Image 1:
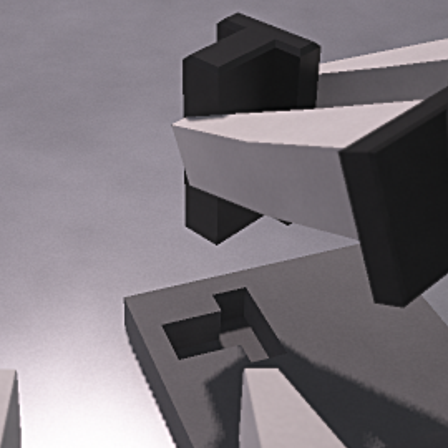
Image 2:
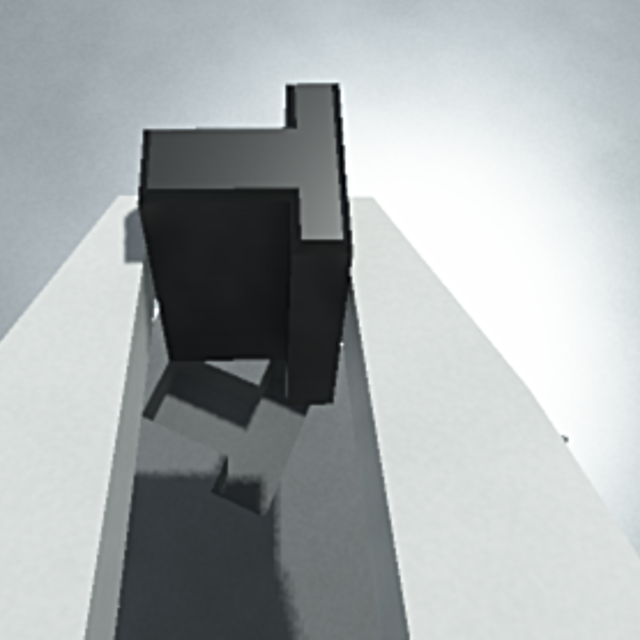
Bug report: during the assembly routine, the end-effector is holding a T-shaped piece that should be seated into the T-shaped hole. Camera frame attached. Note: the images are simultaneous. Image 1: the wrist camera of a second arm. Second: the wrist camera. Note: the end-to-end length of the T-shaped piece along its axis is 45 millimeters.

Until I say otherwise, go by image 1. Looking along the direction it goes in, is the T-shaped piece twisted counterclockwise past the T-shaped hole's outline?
Yes.

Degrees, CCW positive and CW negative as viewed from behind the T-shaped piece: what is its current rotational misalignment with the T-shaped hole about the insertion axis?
24°

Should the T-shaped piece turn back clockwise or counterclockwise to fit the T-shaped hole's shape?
clockwise

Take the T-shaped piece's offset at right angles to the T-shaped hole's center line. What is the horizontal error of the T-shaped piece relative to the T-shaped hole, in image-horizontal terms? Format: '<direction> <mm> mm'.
right 2.6 mm

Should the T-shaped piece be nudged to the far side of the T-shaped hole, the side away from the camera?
No

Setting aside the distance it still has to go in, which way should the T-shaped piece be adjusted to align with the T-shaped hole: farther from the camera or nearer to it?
Nearer

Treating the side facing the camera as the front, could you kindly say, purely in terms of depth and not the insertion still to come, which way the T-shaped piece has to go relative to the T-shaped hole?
Toward the front

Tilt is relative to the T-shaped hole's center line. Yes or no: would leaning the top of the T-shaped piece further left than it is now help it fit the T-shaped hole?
no

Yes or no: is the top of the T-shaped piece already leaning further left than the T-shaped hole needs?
yes
